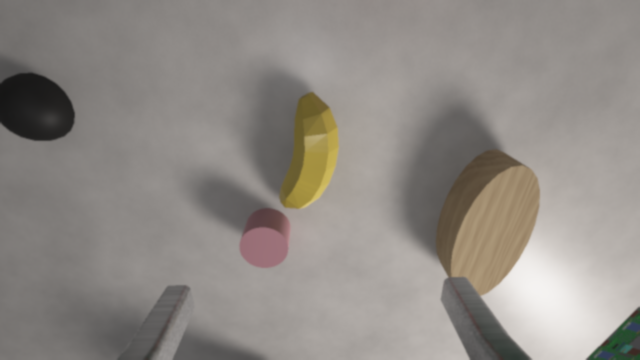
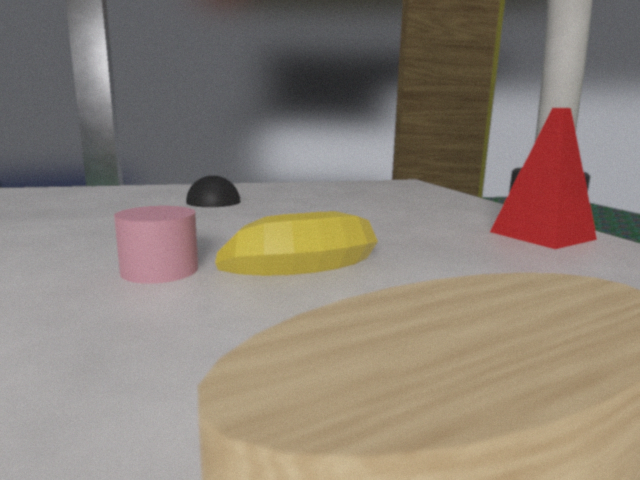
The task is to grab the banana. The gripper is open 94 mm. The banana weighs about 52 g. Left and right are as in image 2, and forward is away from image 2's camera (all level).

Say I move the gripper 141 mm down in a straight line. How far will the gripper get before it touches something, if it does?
All the way
